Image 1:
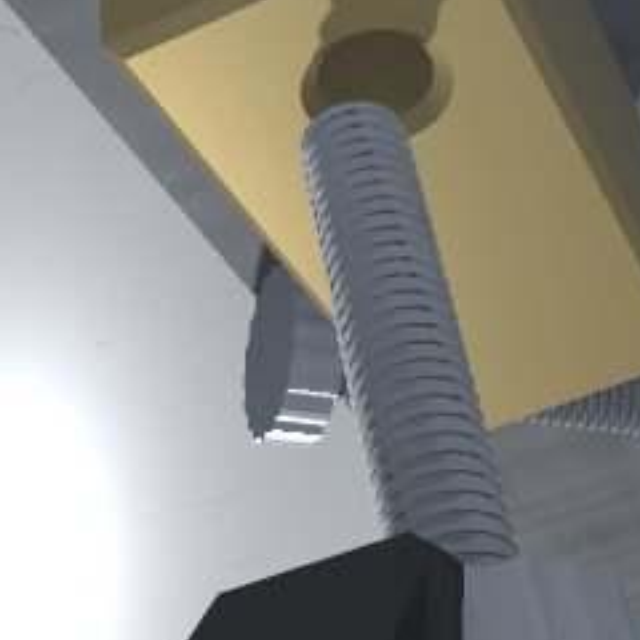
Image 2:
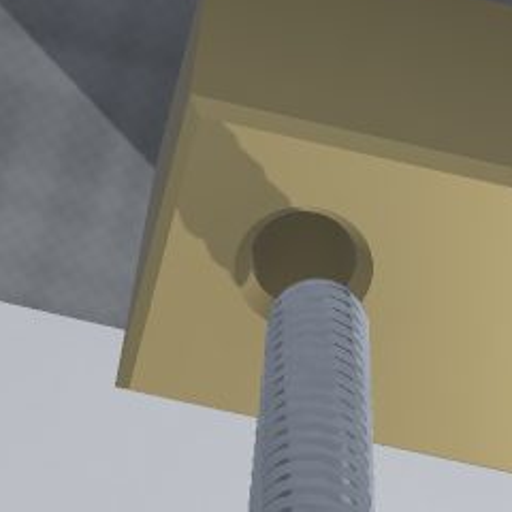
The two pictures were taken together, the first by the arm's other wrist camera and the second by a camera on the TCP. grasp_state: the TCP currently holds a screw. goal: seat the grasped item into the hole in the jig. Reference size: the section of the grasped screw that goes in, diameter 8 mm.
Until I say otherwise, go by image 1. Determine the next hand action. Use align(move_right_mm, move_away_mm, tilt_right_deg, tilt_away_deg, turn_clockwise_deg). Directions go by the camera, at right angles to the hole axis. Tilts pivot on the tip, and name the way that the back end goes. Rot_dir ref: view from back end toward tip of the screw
align(2.2, -2.8, -4, 5, 0)
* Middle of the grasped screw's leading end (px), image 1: (354, 142)
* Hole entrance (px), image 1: (377, 89)
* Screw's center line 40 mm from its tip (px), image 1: (459, 594)
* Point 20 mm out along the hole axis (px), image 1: (410, 307)
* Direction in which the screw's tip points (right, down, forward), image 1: [-0.19, -0.78, 0.60]
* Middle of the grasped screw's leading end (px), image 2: (318, 323)
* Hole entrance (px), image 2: (303, 268)
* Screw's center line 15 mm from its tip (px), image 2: (313, 452)
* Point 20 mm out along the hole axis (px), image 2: (305, 464)
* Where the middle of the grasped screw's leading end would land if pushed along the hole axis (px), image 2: (317, 306)
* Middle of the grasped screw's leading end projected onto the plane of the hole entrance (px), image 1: (351, 121)
